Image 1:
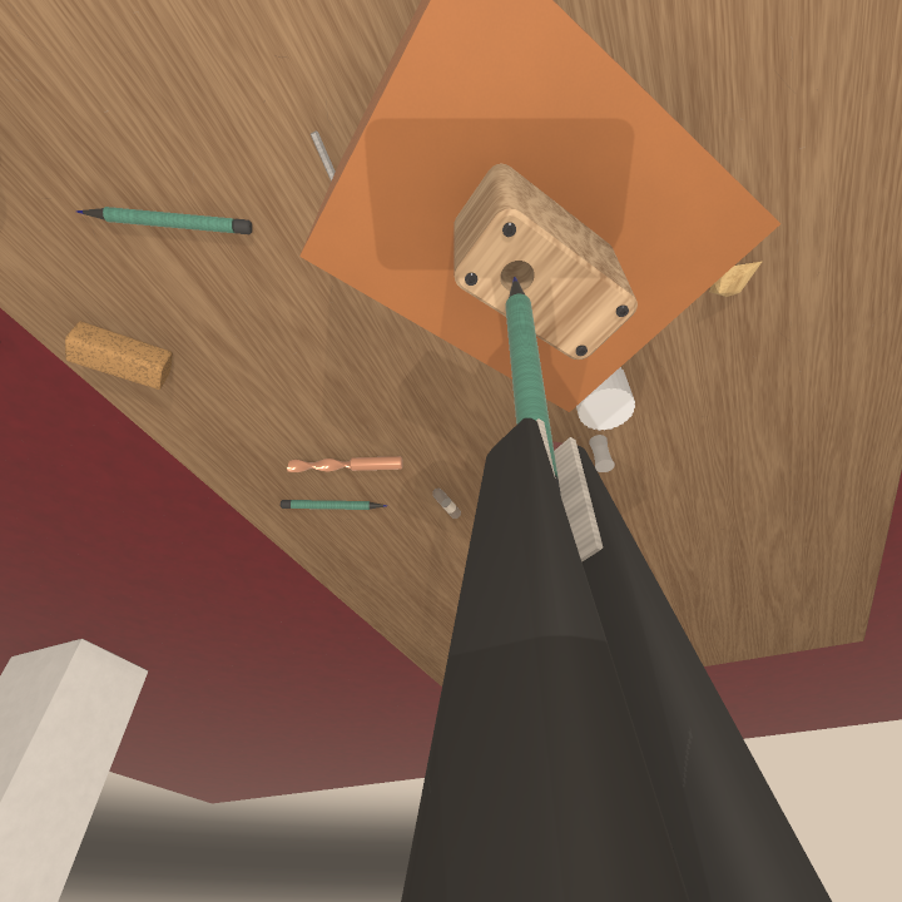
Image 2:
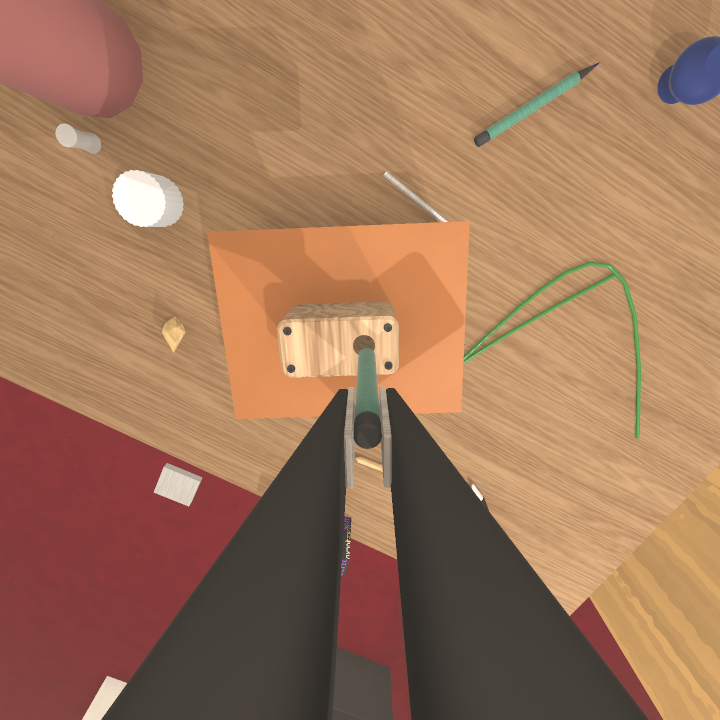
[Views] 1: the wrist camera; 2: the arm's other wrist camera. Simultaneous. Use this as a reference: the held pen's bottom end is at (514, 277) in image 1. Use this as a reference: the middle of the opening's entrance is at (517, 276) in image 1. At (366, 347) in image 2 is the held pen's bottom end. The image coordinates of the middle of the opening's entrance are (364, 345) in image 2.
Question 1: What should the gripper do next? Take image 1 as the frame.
It's lined up and straight, so push it straight in.
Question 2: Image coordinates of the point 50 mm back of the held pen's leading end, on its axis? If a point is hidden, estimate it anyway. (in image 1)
(527, 376)
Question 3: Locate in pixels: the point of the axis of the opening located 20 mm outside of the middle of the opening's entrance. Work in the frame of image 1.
(522, 309)
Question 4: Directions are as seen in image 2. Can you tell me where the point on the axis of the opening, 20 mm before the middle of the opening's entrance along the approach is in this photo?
(363, 358)
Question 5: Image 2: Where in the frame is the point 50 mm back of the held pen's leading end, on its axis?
(367, 381)
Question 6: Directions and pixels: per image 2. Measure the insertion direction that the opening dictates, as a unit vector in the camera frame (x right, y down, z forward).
[0.01, -0.32, 0.95]
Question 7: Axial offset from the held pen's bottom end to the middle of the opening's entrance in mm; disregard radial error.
2.2 mm
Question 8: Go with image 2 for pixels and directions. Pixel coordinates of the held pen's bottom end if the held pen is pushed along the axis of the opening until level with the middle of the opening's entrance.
(366, 345)
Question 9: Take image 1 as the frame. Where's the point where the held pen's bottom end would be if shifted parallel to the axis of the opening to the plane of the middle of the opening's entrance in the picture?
(514, 274)
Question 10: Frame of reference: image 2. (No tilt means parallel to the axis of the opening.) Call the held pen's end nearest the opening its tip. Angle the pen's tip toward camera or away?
toward
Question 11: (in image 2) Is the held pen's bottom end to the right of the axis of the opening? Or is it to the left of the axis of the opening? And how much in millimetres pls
Right, 1.3 mm
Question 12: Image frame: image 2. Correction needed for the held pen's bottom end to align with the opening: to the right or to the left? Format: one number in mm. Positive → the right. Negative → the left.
-1.3
